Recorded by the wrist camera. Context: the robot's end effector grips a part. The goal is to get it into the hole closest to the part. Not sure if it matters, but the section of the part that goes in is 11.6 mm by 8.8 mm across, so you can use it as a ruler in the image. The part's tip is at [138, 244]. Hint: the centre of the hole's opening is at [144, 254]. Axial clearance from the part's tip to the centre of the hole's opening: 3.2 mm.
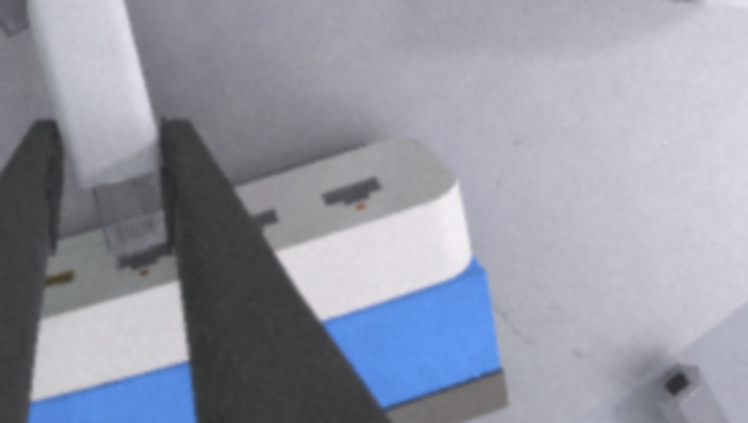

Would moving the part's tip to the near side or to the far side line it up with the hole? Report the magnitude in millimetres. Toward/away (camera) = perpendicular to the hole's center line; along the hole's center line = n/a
far side, 1 mm
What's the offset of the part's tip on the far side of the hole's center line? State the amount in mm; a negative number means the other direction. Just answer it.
-1
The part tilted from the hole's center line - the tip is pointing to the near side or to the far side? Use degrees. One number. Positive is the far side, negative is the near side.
-6.3
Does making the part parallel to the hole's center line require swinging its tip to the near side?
no
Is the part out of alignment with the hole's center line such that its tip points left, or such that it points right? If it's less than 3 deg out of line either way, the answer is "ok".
left
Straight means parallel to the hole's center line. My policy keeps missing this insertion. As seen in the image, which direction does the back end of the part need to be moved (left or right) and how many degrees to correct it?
Left, 4.8 degrees
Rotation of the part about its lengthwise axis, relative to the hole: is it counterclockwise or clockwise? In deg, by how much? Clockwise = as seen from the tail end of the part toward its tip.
counterclockwise, 2.6 deg
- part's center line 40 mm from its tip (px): [87, 51]
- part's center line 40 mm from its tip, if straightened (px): [72, 59]
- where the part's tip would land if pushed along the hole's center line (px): [143, 258]
